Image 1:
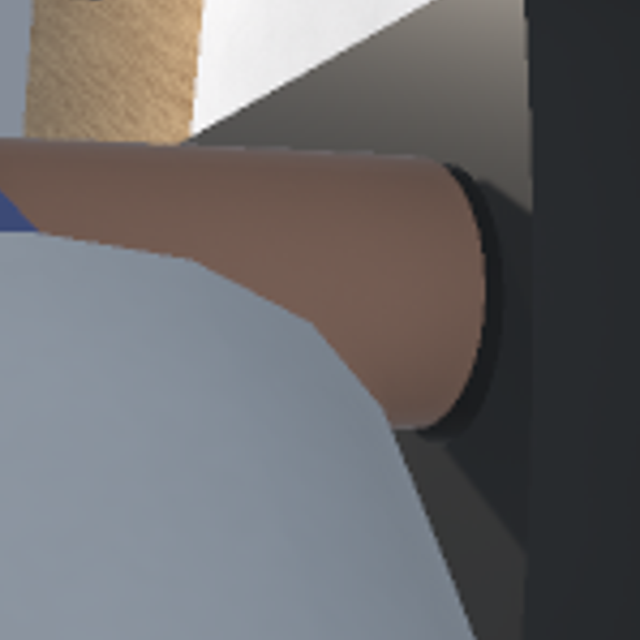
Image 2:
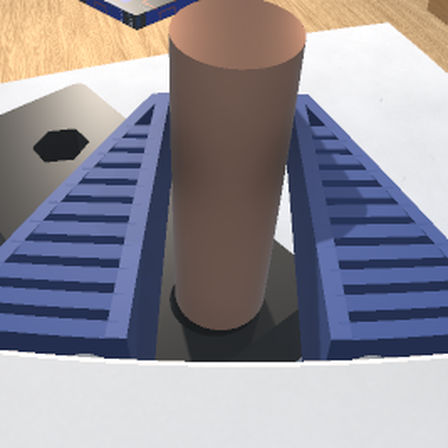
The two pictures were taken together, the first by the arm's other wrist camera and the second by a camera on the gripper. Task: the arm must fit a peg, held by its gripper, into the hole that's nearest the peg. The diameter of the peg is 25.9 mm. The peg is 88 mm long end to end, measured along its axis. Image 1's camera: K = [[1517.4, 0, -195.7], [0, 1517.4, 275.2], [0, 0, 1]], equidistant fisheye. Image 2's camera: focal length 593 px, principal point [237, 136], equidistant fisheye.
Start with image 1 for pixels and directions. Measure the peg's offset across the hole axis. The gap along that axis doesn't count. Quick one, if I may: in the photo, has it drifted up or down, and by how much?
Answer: Up, 1.0 mm
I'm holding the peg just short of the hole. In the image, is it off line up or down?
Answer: up
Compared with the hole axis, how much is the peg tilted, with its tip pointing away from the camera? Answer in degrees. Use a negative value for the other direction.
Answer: 6
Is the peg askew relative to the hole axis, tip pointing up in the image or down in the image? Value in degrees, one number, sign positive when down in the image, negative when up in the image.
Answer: -1
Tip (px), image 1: [412, 292]
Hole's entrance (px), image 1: [439, 304]
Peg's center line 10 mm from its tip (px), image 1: [320, 291]
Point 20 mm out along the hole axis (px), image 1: [247, 298]
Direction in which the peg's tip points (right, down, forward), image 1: [0.99, 0.02, 0.13]
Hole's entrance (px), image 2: [215, 298]
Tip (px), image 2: [219, 291]
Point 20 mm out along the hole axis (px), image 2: [214, 253]
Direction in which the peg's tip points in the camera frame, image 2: [-0.06, 0.74, 0.67]
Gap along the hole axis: 3.4 mm
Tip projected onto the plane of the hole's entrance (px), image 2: [219, 298]
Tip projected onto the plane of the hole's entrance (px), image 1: [443, 293]
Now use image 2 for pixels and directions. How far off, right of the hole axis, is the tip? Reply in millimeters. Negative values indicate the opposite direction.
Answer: 1.3
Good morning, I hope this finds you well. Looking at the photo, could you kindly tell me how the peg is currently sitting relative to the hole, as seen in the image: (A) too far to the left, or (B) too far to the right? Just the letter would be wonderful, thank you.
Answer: B
